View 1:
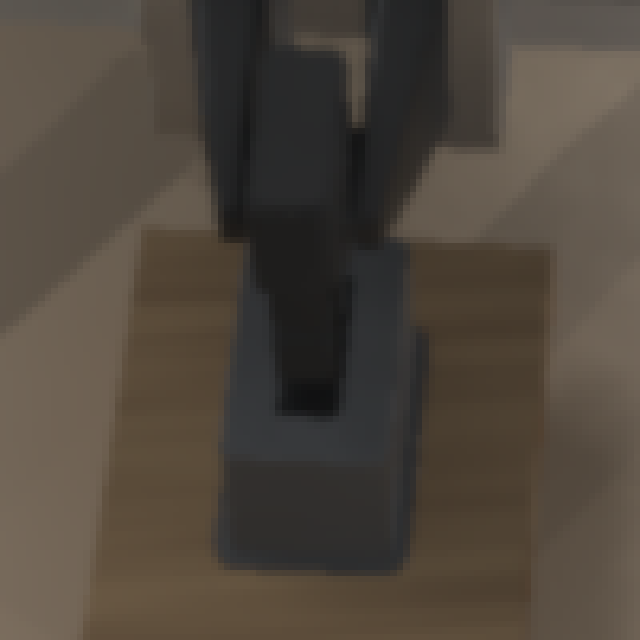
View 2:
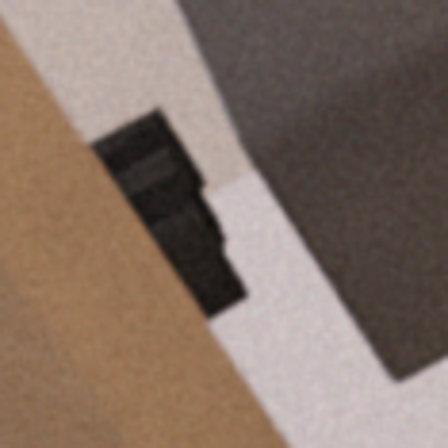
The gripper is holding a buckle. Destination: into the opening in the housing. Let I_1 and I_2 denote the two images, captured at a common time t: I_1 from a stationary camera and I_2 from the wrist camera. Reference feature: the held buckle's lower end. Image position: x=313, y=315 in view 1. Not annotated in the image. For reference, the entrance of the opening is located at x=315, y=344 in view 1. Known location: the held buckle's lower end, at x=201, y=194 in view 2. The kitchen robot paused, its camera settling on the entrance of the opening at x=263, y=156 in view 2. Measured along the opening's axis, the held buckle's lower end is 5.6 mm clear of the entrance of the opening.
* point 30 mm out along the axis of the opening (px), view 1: x=304, y=196
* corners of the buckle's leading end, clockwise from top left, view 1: x=291, y=251, x=350, y=253, x=336, y=381, x=276, y=379
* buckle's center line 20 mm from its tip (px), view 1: x=304, y=216
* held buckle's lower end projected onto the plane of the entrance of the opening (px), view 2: x=264, y=157
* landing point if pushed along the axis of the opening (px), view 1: x=315, y=342

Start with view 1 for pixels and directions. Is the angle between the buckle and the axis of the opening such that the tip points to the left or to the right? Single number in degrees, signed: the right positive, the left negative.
1

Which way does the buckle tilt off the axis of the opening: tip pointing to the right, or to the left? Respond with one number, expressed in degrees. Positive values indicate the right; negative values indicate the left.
1

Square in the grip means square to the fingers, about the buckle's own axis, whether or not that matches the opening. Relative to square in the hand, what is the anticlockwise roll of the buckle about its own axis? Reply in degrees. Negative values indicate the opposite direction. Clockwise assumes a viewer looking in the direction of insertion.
0

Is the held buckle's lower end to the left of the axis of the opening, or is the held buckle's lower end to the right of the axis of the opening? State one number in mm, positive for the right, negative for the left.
0

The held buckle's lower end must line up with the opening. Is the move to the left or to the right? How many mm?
0 mm

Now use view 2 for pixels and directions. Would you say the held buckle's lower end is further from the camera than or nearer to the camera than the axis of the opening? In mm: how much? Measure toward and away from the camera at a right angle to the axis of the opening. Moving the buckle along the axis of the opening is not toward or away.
0 mm

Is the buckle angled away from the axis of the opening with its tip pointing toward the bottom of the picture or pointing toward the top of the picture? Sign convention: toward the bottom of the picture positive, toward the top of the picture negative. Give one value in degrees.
1
